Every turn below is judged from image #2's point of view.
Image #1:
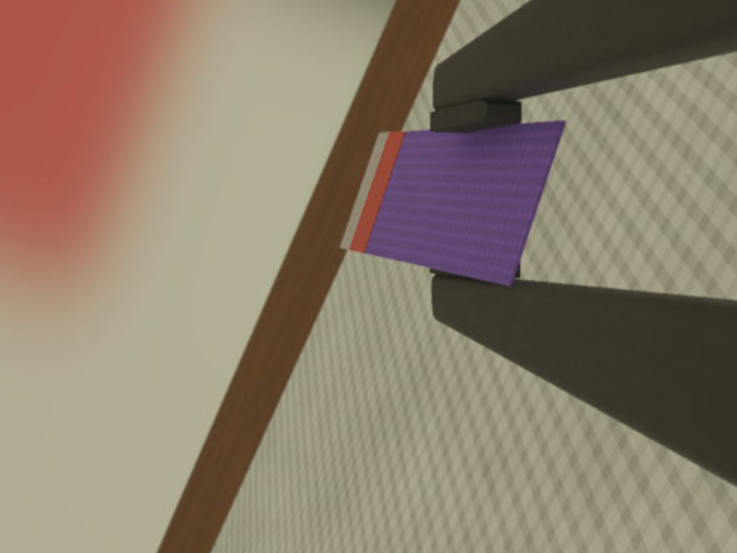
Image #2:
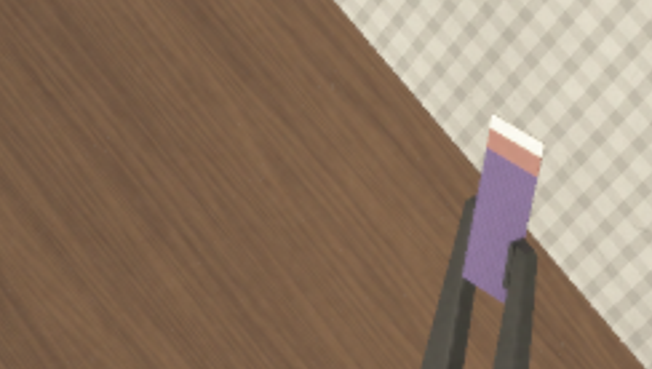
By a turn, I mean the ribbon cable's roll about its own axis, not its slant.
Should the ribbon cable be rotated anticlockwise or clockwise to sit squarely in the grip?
Clockwise
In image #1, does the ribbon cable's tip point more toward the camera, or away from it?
Away
